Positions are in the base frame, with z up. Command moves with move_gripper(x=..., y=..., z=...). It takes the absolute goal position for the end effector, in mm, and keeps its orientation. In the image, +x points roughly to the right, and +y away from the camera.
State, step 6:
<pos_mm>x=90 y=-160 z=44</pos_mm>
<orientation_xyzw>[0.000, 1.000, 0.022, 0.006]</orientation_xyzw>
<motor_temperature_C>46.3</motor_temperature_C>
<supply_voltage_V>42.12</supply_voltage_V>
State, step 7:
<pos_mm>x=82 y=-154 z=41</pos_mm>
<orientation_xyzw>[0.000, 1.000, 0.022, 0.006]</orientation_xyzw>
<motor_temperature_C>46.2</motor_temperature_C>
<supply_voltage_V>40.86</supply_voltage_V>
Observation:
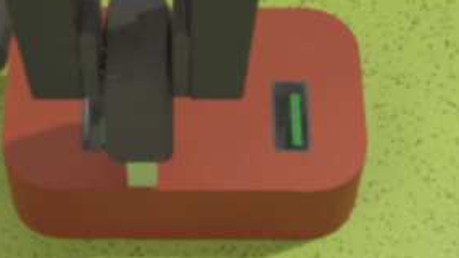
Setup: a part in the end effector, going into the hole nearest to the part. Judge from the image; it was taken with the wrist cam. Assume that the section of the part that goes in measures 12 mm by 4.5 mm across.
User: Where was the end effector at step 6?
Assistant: x=90 y=-160 z=44

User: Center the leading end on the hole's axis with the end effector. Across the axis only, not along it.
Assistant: move_gripper(x=75, y=-147, z=41)
